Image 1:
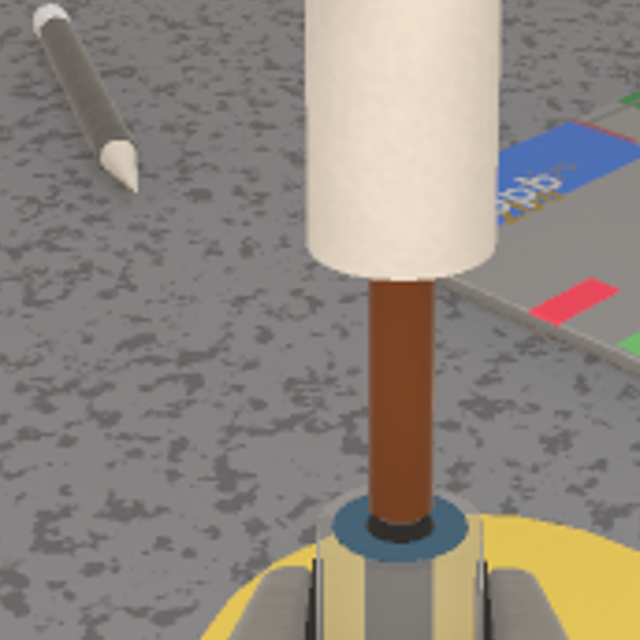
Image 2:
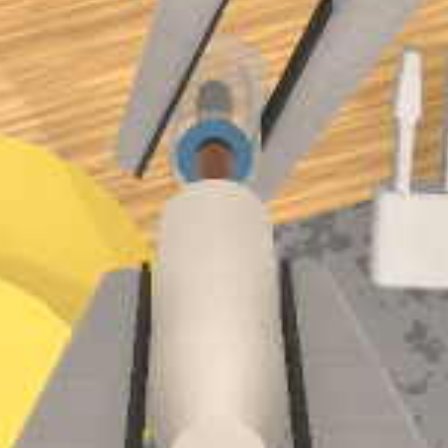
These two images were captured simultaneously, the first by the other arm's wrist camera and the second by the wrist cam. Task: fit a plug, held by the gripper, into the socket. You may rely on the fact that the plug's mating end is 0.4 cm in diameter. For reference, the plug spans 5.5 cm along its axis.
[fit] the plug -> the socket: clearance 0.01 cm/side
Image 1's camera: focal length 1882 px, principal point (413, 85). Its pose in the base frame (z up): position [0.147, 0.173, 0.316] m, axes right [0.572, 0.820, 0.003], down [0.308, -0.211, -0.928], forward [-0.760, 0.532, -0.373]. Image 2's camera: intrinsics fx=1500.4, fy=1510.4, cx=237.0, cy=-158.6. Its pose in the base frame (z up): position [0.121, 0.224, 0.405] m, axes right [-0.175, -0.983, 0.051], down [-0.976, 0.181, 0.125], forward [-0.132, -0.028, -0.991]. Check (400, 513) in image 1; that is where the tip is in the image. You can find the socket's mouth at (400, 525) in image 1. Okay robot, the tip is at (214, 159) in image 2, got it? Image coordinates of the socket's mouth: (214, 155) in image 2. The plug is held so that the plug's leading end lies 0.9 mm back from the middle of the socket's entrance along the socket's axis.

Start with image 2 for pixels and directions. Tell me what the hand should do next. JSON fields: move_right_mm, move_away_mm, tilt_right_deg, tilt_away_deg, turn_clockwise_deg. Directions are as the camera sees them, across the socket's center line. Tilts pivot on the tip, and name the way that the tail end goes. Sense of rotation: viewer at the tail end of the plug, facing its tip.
{"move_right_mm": 0.0, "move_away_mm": 0.0, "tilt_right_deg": 0, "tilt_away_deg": 0, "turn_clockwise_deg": 0}
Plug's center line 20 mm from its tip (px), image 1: (401, 210)
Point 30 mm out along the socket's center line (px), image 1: (404, 59)
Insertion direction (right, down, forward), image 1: [-0.01, 0.95, 0.31]
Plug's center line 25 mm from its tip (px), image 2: (215, 266)
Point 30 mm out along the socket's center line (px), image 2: (214, 289)
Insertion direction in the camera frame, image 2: [-0.02, -0.19, 0.98]
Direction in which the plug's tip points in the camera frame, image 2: [-0.02, -0.18, 0.98]
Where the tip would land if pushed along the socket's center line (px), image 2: (214, 156)
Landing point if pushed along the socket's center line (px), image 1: (400, 525)
